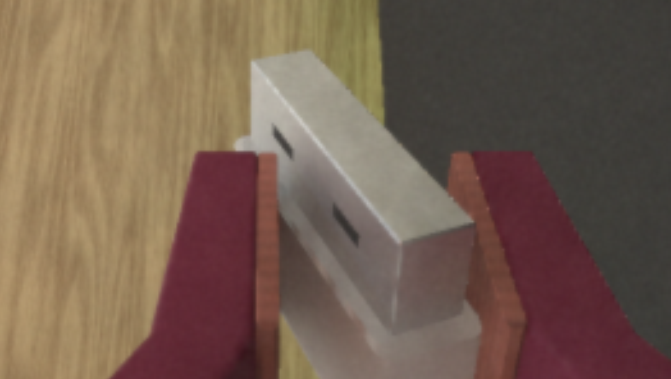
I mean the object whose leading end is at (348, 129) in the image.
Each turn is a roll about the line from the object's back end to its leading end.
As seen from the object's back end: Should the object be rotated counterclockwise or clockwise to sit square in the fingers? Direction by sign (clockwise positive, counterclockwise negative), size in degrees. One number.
-22
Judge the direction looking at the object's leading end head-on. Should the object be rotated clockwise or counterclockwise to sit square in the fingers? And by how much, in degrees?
22 degrees clockwise
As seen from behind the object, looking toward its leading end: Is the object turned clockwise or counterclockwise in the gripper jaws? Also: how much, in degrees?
22 degrees clockwise
